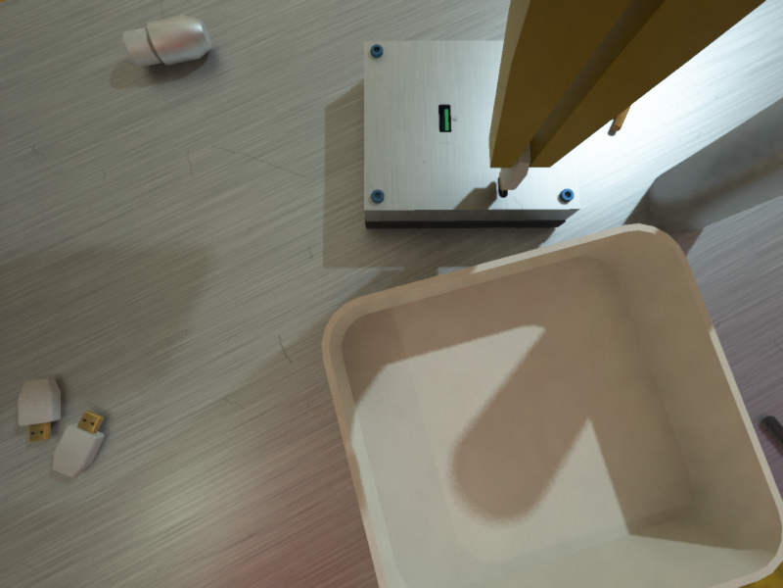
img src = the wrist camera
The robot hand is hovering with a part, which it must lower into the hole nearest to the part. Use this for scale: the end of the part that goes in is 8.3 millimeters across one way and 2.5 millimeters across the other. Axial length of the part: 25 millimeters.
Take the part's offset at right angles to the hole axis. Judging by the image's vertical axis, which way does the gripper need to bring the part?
Down
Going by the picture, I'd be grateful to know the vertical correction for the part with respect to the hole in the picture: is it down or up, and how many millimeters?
Down, 0.9 mm
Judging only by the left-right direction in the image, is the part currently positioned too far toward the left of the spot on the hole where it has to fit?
Yes
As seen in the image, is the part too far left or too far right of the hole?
Too far left
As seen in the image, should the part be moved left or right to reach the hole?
Right
